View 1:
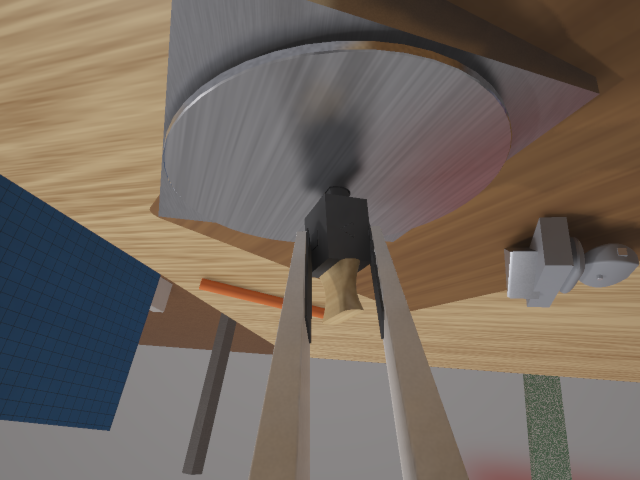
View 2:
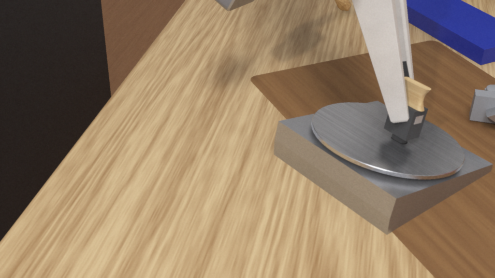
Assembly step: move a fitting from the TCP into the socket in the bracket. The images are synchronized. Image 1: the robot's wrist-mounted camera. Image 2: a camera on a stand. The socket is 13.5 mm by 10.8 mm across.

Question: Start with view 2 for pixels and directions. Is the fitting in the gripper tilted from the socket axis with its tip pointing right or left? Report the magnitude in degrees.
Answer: 0°
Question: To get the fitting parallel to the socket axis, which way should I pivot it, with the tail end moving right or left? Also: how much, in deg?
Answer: 0°
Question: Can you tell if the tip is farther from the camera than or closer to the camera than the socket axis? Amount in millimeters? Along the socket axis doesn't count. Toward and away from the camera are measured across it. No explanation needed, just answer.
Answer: 0.1 mm closer
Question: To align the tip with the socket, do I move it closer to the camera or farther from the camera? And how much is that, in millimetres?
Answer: 0.1 mm farther
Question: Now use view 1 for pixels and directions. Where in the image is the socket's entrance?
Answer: (333, 194)
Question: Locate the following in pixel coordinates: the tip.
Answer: (333, 194)
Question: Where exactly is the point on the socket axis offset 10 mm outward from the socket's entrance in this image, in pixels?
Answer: (335, 217)
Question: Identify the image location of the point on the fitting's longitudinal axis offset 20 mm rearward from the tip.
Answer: (336, 241)
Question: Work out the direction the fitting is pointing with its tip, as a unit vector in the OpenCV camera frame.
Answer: [-0.05, -0.92, 0.38]
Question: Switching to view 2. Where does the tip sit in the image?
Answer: (398, 140)
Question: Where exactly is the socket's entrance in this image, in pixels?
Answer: (399, 140)
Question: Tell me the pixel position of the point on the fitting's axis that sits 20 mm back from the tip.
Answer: (406, 117)
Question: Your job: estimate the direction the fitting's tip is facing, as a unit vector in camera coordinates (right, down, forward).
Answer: [-0.18, 0.88, 0.44]
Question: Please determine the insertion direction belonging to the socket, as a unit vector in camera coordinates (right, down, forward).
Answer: [-0.17, 0.88, 0.45]
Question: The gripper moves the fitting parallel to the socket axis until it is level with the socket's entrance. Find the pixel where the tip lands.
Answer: (398, 140)
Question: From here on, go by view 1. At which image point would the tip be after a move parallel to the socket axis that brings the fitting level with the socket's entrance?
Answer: (333, 194)
